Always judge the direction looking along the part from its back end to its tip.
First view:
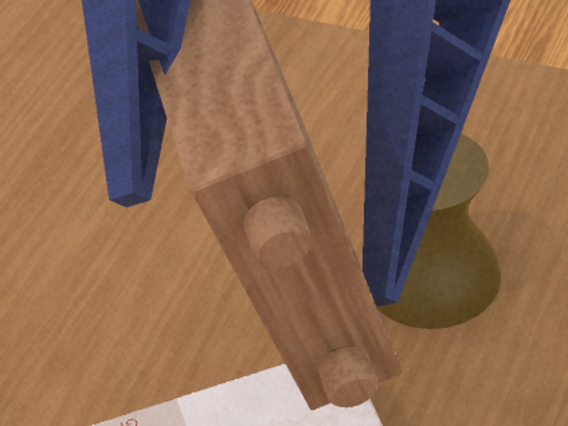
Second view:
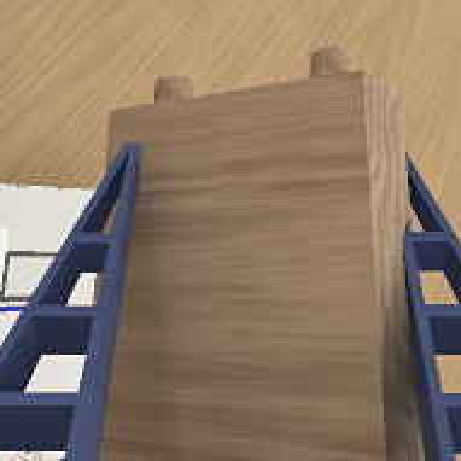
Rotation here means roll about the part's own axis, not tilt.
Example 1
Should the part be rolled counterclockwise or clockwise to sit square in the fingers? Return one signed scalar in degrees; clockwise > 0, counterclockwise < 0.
31

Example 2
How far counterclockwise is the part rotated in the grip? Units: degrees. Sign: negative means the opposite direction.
31
